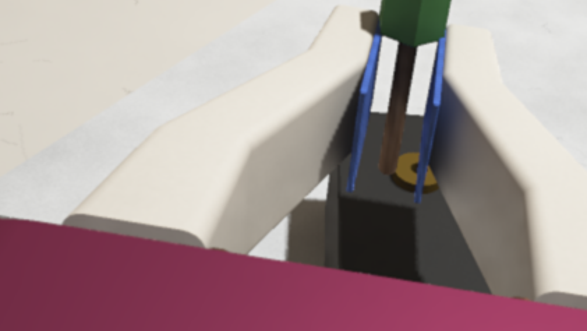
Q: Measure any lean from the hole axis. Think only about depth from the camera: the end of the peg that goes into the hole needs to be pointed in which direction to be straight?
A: Toward the camera

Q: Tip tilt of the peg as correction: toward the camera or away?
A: As correction, the tip should be tilted 2° toward the camera.

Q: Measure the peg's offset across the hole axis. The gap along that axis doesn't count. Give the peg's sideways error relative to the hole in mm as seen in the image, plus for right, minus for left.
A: -7.2 mm

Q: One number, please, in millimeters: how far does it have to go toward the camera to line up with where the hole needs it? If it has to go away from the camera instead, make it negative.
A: -14.1 mm

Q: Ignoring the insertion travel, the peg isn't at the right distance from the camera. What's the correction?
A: Move it farther from the camera.
